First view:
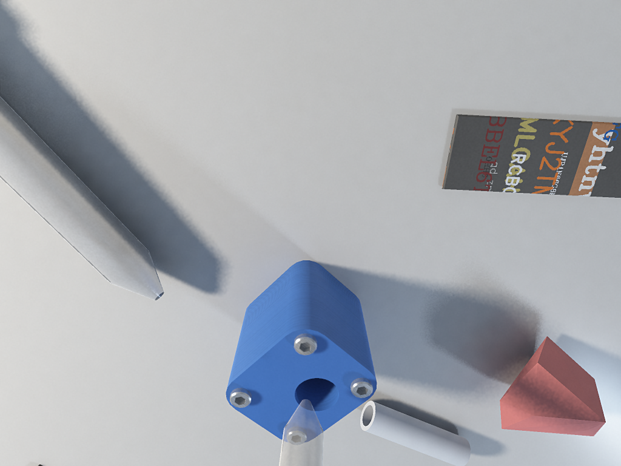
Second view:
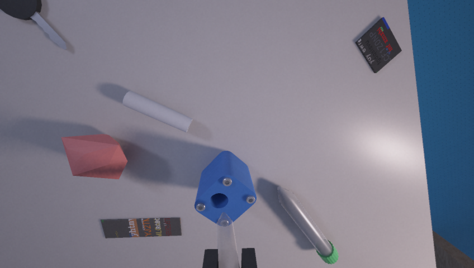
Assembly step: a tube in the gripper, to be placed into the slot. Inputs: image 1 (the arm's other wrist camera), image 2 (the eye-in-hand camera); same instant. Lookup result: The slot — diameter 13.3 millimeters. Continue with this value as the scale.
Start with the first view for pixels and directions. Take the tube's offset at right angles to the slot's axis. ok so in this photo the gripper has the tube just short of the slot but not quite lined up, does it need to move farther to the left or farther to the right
farther to the right
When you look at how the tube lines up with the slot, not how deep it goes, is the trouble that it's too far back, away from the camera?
No
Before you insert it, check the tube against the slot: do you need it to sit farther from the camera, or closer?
Farther
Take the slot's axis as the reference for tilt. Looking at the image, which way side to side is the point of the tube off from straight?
Right
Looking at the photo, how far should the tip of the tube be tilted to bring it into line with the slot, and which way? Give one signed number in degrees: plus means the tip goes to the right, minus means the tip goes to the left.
-4°
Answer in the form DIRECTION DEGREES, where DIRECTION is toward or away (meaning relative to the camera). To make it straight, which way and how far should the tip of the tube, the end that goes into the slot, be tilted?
away 4
